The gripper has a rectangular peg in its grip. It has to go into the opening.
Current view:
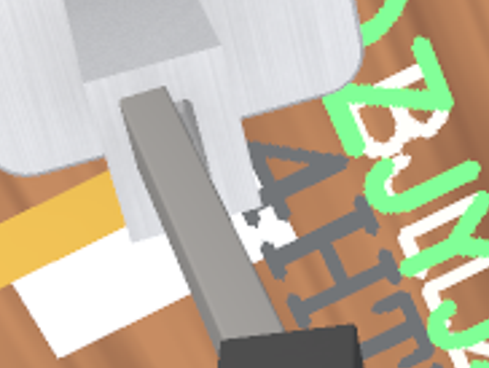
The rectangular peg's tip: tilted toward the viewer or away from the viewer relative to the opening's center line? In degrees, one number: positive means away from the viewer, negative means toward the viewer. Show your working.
If it were straight, the rectangular peg would be seen about 20° from end-on
It's seen about 30° from end-on
Its back end leans 30 - 20 = 10° away from the viewer, so its tip points toward the viewer
Answer: -10
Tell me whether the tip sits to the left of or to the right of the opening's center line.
Left
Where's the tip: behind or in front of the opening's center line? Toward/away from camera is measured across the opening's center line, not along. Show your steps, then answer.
Tip at [152, 129], opening at [175, 146]
Gap along the axis ≈ 1.0 mm
Pushed straight in, it lands at [151, 126]
Its miss has a component of 27.5 px toward the viewer
Scale that way ≈ 9.07 px/mm
Offset = 27.5 / 9.07 = 3.0 mm
Answer: In front
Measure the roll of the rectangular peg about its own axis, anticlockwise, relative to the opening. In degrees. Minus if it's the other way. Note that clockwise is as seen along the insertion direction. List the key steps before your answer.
Across its tip, its midline runs from [128, 136] to [175, 122]
Matched to the opening, that would run from [128, 136] to [175, 122]
So it's rolled about 0°
Answer: 0
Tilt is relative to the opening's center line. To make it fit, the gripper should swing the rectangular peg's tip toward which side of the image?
Right
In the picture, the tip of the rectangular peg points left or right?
left
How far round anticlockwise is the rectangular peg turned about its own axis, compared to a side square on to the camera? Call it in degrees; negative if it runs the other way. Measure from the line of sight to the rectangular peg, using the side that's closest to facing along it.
-8
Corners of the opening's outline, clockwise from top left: [137, 112], [190, 97], [212, 180], [160, 194]
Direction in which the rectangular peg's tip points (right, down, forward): [-0.29, -0.61, 0.74]
